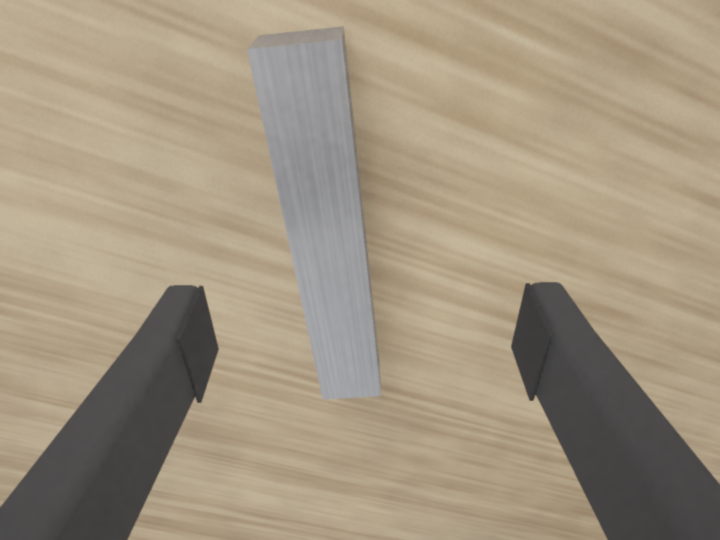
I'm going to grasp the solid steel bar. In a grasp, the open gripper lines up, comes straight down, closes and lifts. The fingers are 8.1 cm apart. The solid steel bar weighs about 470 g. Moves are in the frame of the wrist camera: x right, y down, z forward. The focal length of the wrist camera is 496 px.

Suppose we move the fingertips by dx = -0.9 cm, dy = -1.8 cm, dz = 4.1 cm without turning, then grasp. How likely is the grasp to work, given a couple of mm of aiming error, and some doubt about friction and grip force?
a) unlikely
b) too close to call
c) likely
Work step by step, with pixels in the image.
Open fingertips: (221, 254) and (453, 252)
Their height above the table: 1.1 cm
Way in: clear.
The fingers overlap it by 0.7 cm from their tips.
Width at the pads: 2.5 cm
Once gripped, the pads press on it head-on.
Weight: about 470 g
Center of mass: (331, 248), 0.1 cm horizontally from the middle of where it's gripped
The pads can hold that.
Answer: c

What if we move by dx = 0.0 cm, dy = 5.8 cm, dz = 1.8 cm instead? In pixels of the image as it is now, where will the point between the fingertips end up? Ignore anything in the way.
(363, 504)

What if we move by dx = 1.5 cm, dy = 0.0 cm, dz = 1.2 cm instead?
(416, 313)

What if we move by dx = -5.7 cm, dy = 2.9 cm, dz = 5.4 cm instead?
(211, 381)

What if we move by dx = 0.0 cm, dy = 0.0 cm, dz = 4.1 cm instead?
(363, 306)
